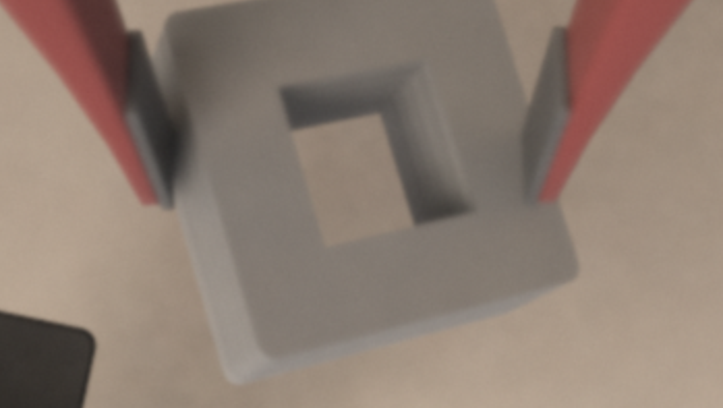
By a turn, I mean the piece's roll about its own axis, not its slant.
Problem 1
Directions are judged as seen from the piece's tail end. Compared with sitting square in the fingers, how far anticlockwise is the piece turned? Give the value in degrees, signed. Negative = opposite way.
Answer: 17

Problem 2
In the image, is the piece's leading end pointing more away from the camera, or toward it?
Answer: away
